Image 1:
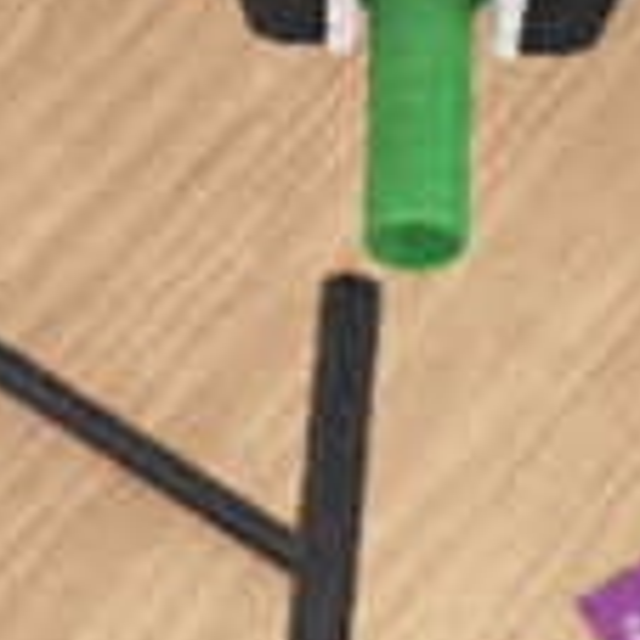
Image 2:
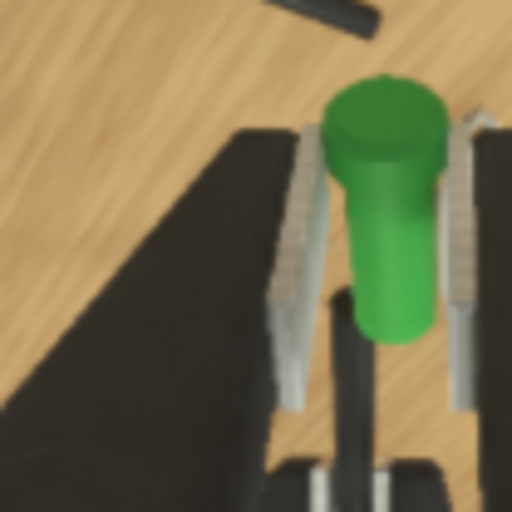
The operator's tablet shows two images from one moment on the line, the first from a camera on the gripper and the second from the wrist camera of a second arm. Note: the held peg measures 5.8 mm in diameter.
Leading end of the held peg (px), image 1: (352, 284)
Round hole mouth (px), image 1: (414, 246)
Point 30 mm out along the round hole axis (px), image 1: (404, 574)
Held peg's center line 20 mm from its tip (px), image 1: (332, 495)
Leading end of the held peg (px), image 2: (352, 301)
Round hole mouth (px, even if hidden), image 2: (396, 314)
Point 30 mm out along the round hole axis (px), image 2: (403, 453)
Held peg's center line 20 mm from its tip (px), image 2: (353, 397)
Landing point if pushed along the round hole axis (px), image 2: (351, 290)
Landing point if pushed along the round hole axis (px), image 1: (352, 264)

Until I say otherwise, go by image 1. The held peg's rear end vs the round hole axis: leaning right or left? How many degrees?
3° left

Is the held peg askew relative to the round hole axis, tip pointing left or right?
Right

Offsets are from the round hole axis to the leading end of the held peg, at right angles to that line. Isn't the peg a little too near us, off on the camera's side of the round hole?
No

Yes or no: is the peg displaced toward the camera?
No
